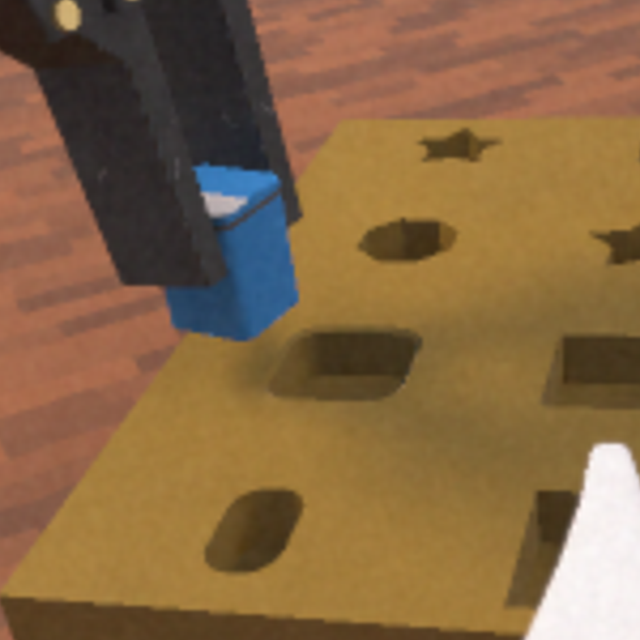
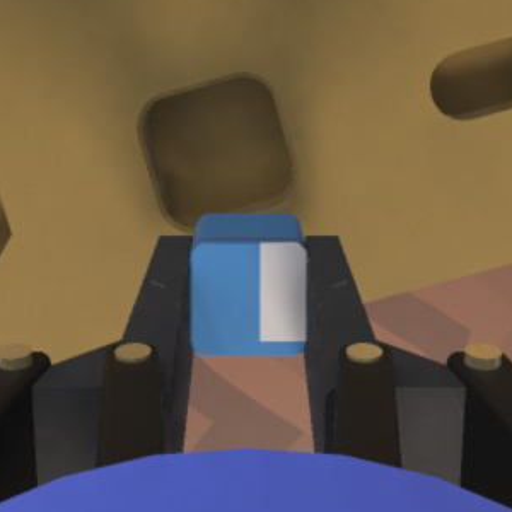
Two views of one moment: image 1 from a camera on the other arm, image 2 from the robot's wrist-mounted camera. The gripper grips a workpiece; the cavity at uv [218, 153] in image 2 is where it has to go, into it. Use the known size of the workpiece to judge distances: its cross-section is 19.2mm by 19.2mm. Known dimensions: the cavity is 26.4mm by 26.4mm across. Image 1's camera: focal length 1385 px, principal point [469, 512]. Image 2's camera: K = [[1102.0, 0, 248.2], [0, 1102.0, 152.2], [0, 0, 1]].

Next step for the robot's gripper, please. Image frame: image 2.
Turn the workpiece 16° counterclockwise, as seen from its tail end. Move the workpiece 6 mm left and 19 mm up in the image. Then slide it straight in.
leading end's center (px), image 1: [236, 313]
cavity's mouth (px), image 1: [343, 361]
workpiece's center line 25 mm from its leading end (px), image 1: [211, 192]
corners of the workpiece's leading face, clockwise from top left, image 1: [167, 328], [224, 284], [304, 298], [249, 344]
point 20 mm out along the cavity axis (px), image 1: [329, 269]
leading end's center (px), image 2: [248, 263]
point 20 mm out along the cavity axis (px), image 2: [215, 168]
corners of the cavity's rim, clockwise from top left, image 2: [134, 106], [266, 69], [302, 200], [171, 235]
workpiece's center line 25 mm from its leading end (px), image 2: [248, 298]
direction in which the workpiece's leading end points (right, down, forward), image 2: [0.00, -0.13, 0.99]
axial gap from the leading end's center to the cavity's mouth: 10 mm
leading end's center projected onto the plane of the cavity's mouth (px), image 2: [248, 250]
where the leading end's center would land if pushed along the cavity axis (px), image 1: [245, 359]
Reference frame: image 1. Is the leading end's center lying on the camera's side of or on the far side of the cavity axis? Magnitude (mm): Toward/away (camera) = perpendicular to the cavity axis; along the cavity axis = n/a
far side, 7 mm
